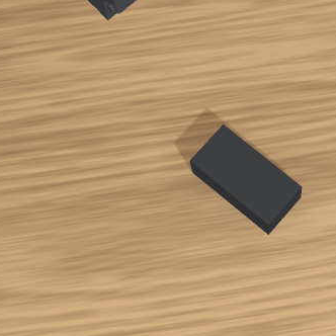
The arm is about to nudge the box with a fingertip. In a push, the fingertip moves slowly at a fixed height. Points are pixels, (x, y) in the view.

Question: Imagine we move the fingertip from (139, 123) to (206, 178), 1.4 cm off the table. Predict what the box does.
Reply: It slides, and turns counterclockwise by about 10° (seen from above).
